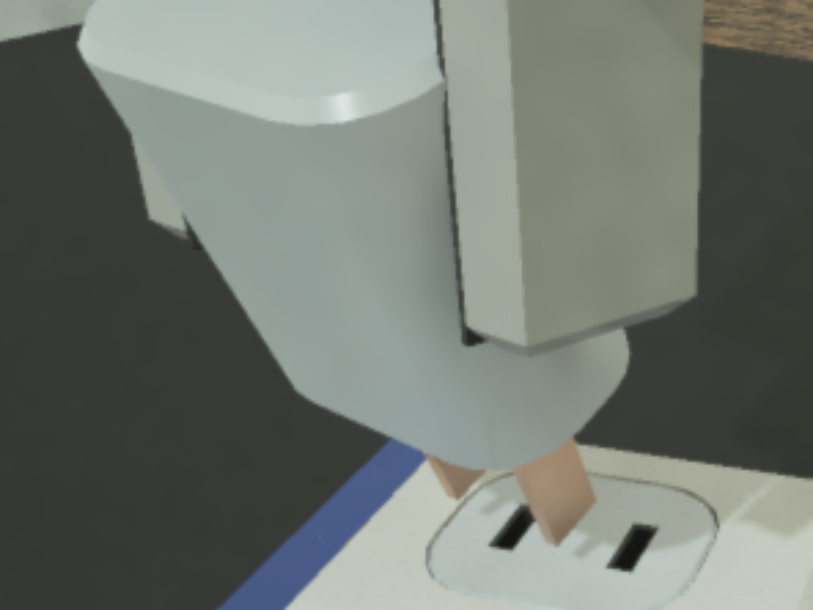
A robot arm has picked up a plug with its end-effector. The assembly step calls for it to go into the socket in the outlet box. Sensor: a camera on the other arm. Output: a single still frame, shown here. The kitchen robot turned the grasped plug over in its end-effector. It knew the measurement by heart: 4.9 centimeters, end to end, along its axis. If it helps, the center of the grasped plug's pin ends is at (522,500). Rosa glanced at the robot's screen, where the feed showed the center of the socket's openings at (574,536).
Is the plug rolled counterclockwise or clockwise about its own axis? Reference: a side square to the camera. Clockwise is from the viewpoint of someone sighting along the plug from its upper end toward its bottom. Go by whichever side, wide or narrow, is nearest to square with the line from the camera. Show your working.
Across its bottom, its midline runs from (502,523) to (541,478)
Square to the camera, that would run from (492,514) to (551,487)
So it's rolled about 32° counterclockwise
Answer: Counterclockwise
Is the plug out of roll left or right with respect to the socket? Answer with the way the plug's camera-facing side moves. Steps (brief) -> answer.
Across its bottom, its midline runs from (502,523) to (541,478)
Matched to the socket, that would run from (509,525) to (534,476)
So it's rolled about 17° left
Answer: Left
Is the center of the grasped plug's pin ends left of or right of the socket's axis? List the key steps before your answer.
Bottom at (522,500), socket at (574,536)
Gap along the axis ≈ 4.5 mm
Pushed straight in, it lands at (528,537)
Its miss has a component of 44.7 px left
Scale that way ≈ 10.1 px/mm
Offset = 44.7 / 10.1 = 4.4 mm
Answer: Left
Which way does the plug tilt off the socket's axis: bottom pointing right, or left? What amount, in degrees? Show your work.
Bottom at (522,500)
30 mm back along its center line: (406,250)
If it were straight, that would be at (466,197)
The difference has a component of 65.7 px left
At about 13.09 px/mm, that's 65.7 / 13.09 = 5.0 mm
Its upper end leans asin(5.0 / 30) = 10° that way, so its bottom points right
Answer: Right, 10°
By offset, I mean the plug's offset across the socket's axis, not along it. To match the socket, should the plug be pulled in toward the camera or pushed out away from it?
Pulled in
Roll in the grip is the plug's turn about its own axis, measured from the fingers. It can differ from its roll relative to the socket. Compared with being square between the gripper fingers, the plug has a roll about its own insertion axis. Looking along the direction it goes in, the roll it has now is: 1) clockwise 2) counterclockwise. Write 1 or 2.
2
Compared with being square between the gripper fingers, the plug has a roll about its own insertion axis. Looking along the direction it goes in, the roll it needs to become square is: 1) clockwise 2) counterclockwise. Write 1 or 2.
1
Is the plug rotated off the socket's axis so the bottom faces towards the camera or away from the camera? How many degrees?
Away, 13°
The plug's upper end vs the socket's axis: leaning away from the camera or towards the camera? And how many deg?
Towards, 13°
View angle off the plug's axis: 44°
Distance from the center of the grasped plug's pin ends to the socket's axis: 4.6 mm
